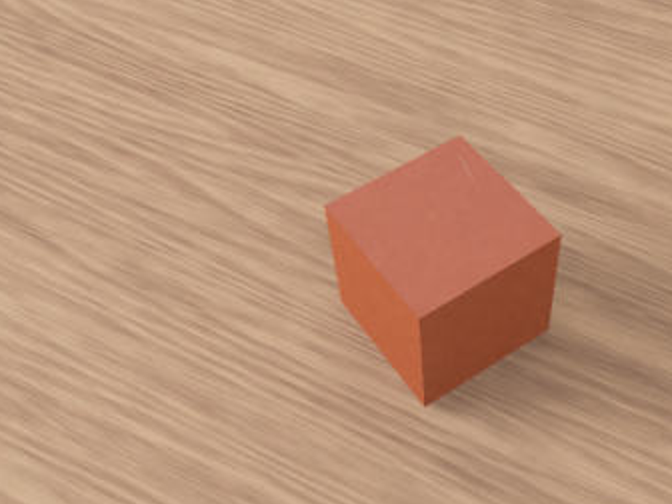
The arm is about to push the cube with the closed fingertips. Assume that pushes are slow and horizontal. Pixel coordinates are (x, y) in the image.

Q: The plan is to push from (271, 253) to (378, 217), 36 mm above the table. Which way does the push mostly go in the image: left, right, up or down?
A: right

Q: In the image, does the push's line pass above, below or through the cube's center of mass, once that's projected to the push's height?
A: Above it

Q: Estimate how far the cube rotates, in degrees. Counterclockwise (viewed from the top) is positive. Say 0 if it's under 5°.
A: -21
